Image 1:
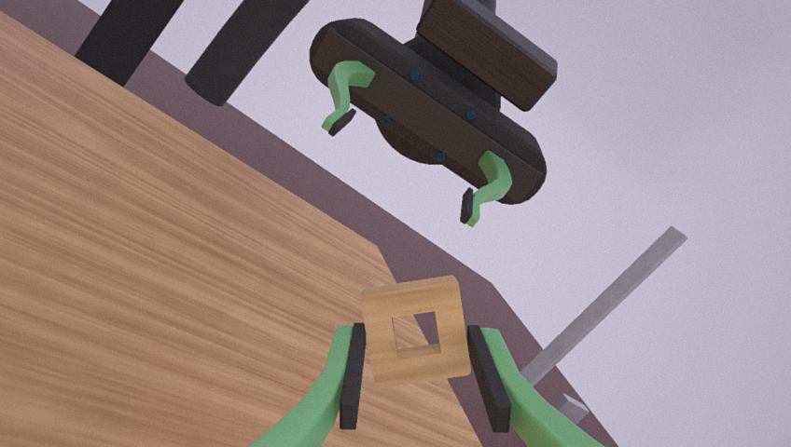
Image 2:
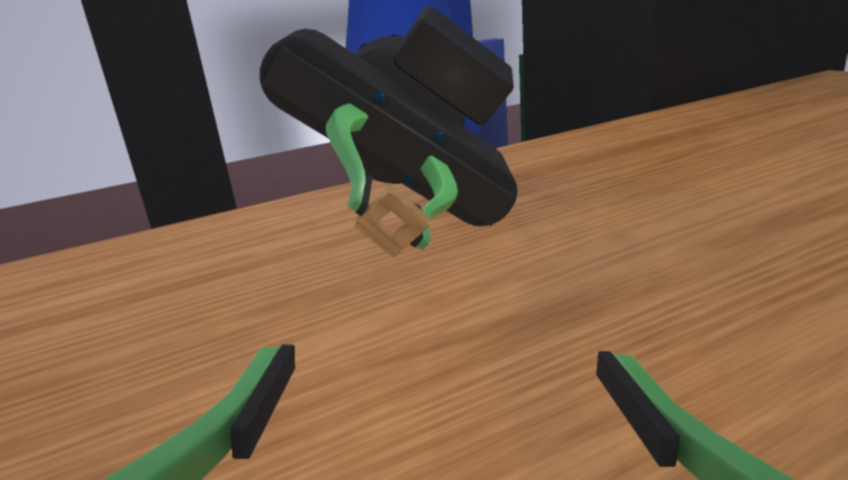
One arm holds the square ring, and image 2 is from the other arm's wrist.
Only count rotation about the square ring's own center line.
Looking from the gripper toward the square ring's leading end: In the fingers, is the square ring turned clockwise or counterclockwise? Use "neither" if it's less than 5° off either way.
Counterclockwise

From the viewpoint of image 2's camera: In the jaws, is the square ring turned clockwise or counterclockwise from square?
Clockwise

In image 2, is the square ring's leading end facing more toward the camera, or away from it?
Toward

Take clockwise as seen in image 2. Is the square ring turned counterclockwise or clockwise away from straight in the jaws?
Clockwise
